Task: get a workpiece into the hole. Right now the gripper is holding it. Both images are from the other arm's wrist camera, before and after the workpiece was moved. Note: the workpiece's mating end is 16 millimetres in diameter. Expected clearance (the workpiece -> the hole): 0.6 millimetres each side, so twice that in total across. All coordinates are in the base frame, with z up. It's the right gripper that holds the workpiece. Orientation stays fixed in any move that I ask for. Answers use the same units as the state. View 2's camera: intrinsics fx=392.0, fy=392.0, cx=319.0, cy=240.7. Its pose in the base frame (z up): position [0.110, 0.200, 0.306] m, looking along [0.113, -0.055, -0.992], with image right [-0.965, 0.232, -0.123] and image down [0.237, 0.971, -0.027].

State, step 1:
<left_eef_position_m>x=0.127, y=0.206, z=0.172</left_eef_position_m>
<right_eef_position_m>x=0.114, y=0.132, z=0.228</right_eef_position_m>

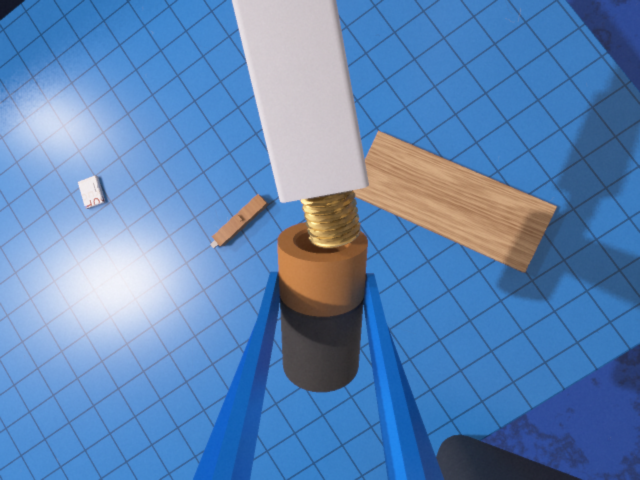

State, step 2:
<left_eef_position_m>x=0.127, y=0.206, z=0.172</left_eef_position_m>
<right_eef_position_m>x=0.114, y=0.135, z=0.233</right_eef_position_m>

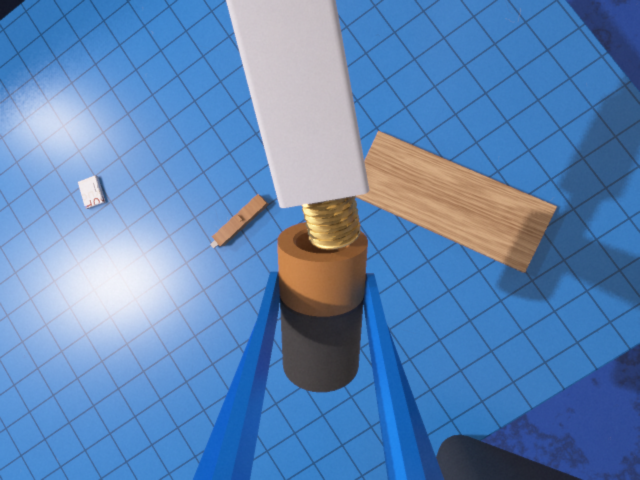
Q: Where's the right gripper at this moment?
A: x=0.114, y=0.135, z=0.233
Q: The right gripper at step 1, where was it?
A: x=0.114, y=0.132, z=0.228
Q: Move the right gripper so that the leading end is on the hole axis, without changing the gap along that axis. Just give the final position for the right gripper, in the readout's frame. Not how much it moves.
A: x=0.118, y=0.131, z=0.229
